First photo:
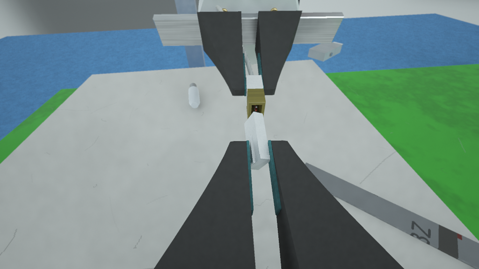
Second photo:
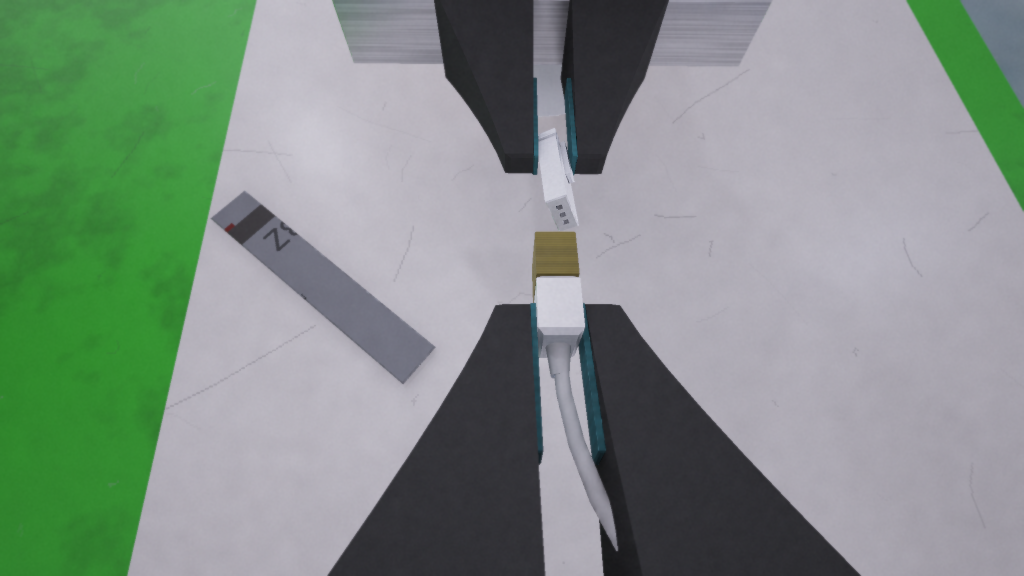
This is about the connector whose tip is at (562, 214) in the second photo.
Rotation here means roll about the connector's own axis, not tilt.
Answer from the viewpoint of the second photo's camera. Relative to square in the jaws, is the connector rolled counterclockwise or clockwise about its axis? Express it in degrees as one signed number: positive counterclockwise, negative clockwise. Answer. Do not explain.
23
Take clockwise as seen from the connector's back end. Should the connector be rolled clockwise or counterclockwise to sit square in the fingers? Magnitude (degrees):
counterclockwise, 23 degrees
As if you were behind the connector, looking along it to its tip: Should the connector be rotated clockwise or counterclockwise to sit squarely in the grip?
counterclockwise
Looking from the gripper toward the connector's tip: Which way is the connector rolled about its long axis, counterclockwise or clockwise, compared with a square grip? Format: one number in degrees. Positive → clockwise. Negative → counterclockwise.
23
